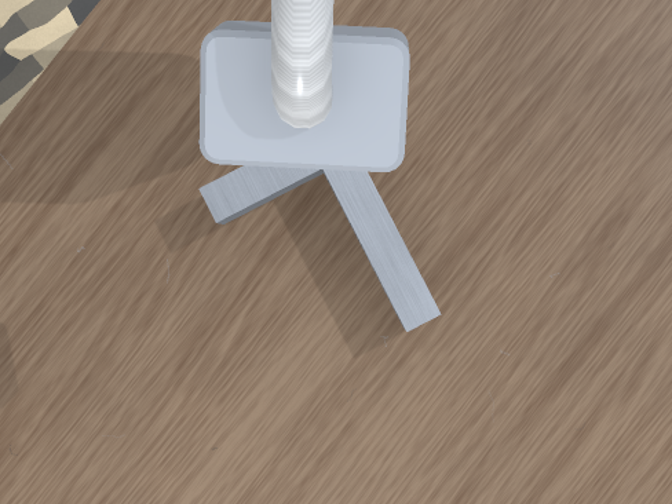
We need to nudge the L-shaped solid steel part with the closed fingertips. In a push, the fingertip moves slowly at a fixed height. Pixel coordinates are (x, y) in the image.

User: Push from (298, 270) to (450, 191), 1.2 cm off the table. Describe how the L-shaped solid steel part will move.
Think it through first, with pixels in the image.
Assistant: In the image, it goes mostly right.
The center of mass is at (334, 209).
The push's line passes below the center of mass.
Pushing right, below the center of mass, turns it counterclockwise.
Answer: It slides, and turns counterclockwise by about 40° (seen from above).
